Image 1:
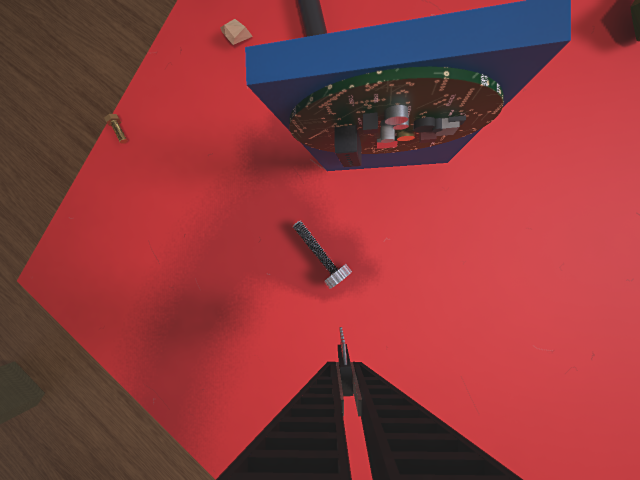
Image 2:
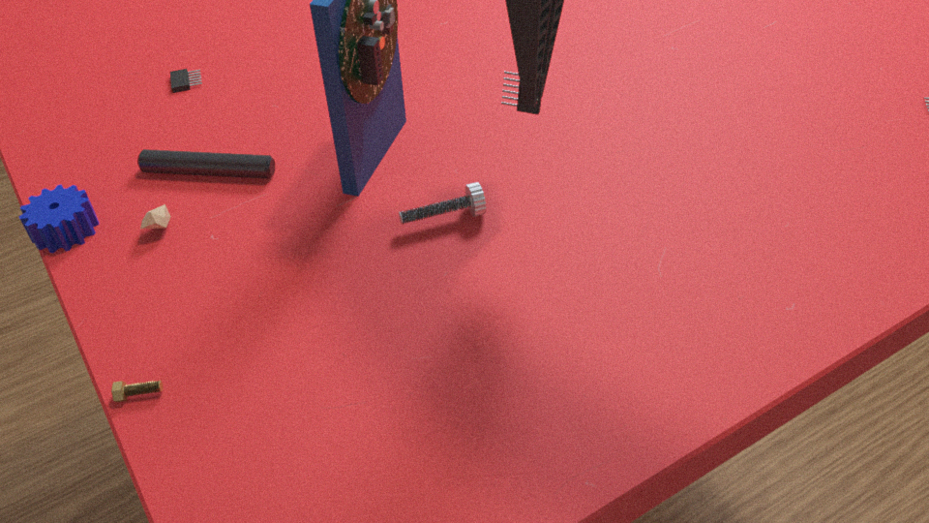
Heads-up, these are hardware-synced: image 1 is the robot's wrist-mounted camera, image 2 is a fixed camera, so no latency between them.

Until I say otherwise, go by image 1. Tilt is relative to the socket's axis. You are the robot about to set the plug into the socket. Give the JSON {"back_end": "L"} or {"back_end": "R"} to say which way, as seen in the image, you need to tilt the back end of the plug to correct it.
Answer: {"back_end": "L"}
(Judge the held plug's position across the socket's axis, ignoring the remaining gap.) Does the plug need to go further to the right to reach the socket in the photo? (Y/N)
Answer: Y
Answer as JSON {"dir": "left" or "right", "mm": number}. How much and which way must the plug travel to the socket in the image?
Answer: {"dir": "right", "mm": 4.9}
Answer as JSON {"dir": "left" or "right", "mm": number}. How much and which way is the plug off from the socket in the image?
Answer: {"dir": "left", "mm": 4.9}
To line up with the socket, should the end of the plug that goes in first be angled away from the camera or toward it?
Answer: away
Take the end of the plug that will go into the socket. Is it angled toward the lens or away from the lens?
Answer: Toward the lens
